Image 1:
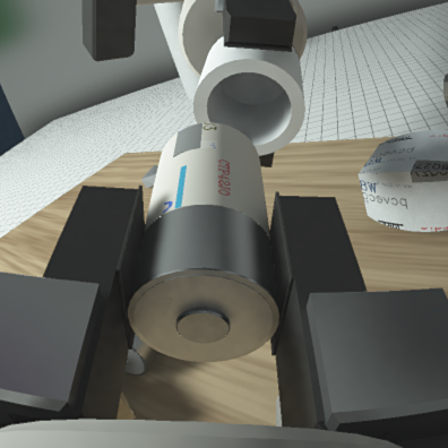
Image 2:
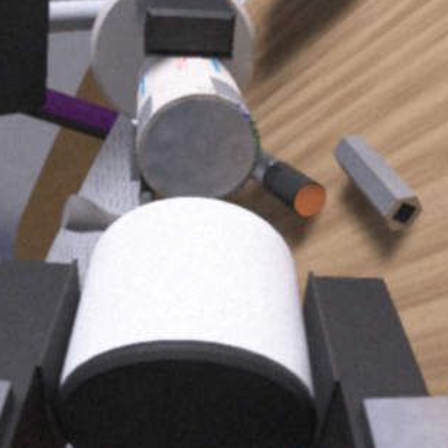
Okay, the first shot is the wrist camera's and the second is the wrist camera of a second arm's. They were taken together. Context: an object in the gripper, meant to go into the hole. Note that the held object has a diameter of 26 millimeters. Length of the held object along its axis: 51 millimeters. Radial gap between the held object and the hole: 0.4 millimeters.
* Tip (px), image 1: (209, 167)
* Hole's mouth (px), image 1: (248, 110)
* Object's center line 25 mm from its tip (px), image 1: (207, 229)
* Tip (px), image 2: (199, 152)
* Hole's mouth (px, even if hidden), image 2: (192, 283)
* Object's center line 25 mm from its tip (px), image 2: (190, 110)
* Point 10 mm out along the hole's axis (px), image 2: (194, 246)
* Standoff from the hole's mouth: 30.6 mm
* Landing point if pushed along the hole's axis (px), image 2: (195, 245)
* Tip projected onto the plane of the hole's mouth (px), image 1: (222, 107)
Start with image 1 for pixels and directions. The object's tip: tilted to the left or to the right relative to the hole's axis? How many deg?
Left, 5.3 deg
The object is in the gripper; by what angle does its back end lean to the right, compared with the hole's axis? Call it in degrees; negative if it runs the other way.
5.3
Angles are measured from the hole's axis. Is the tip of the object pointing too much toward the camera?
No
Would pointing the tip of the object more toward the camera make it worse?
No
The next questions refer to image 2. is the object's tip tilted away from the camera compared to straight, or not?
no
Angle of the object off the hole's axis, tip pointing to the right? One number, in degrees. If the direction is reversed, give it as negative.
6.7
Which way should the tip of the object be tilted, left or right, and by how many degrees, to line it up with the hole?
Left, 6.7 degrees
